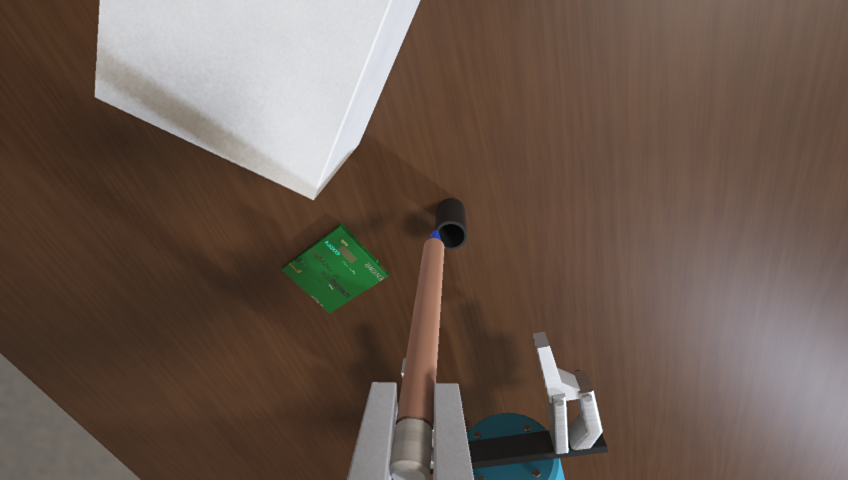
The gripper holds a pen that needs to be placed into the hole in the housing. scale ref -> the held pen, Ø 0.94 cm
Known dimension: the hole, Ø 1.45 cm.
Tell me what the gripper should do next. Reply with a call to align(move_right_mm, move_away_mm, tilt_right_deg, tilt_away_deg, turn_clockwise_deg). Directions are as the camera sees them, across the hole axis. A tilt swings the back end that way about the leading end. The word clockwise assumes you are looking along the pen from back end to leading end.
align(7.7, 9.2, 1, 0, 0)
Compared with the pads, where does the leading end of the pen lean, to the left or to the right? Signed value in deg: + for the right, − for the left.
3.5
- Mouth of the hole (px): [450, 236]
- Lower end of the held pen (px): [436, 228]
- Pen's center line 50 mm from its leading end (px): [429, 288]
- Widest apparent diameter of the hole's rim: 27 px
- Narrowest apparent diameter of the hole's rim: 24 px
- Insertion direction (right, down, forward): [0.06, -0.49, 0.87]
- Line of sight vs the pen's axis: 27.5 deg
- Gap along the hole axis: 9 mm
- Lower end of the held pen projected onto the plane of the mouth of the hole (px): [436, 220]
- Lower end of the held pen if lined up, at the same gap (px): [450, 244]
